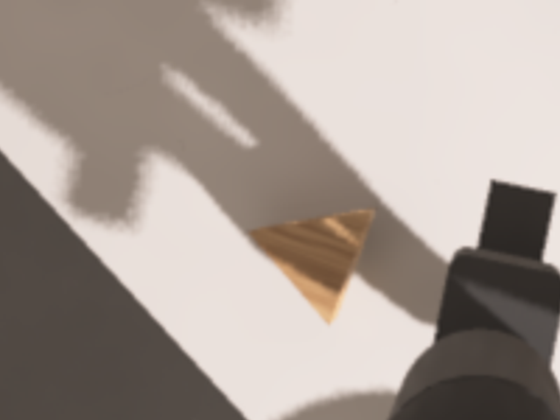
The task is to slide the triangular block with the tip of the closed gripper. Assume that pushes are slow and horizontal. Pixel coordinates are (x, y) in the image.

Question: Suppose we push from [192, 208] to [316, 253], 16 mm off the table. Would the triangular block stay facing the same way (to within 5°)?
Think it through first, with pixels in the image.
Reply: In the image, it goes mostly right.
The center of mass is at [320, 253].
The push's line passes through the center of mass.
Pushing right, through the center of mass, slides it with almost no turn.
Answer: Yes.
